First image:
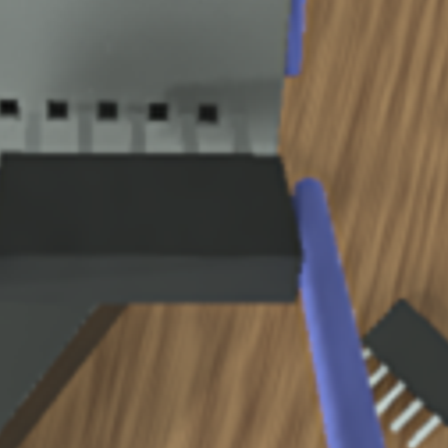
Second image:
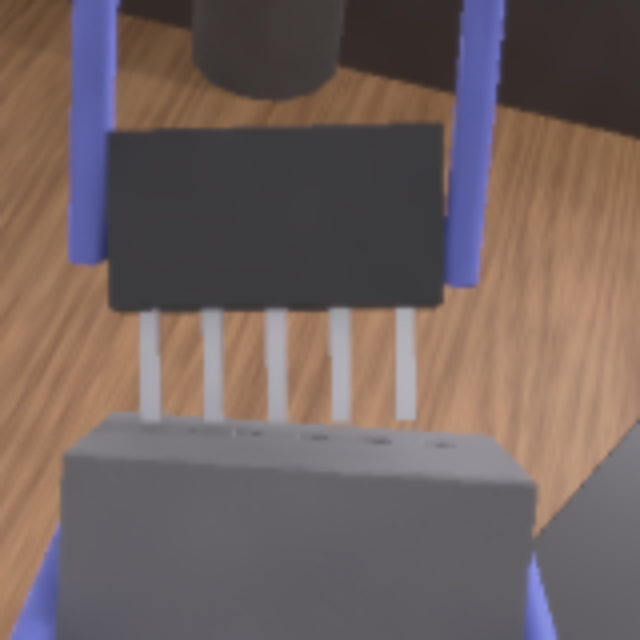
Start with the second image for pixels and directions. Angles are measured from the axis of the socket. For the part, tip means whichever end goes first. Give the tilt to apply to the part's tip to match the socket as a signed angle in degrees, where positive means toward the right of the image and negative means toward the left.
-4°

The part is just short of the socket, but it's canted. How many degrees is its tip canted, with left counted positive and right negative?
-4°

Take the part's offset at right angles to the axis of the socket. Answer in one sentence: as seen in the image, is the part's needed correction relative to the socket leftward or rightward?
Its needed correction is rightward.

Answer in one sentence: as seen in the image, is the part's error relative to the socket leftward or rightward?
Its error is leftward.

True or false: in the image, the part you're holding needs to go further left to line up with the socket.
False

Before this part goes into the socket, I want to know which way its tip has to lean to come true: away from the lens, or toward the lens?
Away from the lens

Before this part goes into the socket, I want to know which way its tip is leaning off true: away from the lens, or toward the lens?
Toward the lens

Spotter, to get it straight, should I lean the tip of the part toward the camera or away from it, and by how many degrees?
Away from the camera, 6°
